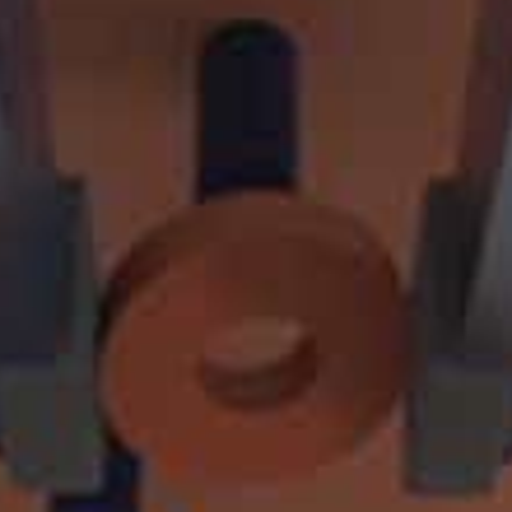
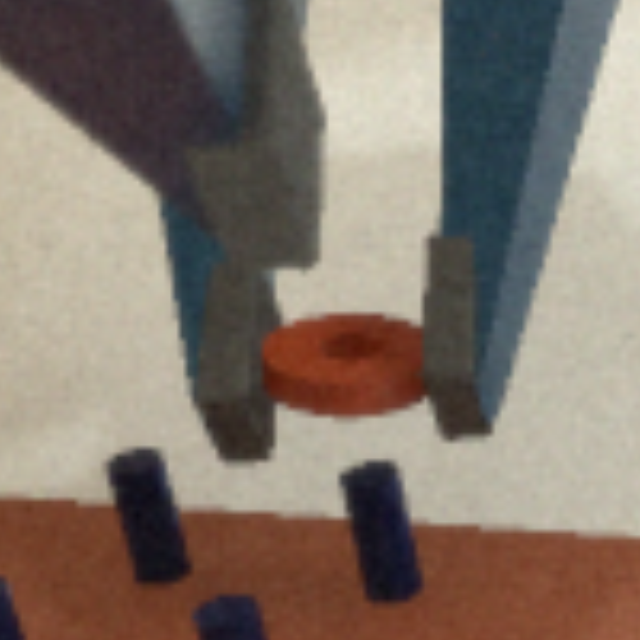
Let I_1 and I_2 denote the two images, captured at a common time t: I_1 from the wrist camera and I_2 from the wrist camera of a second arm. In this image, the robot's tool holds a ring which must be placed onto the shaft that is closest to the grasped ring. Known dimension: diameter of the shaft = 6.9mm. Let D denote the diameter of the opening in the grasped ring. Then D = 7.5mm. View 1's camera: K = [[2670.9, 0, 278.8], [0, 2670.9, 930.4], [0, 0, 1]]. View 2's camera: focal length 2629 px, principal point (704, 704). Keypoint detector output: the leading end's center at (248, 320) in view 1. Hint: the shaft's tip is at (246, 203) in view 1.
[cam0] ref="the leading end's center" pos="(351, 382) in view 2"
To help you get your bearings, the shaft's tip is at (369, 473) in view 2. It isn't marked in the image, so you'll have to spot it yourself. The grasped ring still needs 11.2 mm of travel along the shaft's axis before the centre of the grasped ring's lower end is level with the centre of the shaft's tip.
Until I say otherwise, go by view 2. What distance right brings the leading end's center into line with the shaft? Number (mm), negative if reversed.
0
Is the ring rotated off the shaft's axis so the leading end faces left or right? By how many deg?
9.2 deg left
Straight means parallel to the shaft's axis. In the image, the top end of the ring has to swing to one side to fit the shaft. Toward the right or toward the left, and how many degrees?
Toward the left, 9.2°
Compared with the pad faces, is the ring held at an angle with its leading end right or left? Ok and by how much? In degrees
Can't tell exactly from this view: somewhere between 21.0 deg left and 19.0 deg right. A closer look or another angle would help.
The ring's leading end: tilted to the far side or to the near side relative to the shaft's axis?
Far side
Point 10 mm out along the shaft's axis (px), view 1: (244, 306)
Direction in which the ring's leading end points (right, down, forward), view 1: [-0.16, -0.79, 0.60]
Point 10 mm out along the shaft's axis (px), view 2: (351, 392)
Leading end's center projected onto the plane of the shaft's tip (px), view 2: (371, 474)
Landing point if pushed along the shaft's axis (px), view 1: (249, 204)
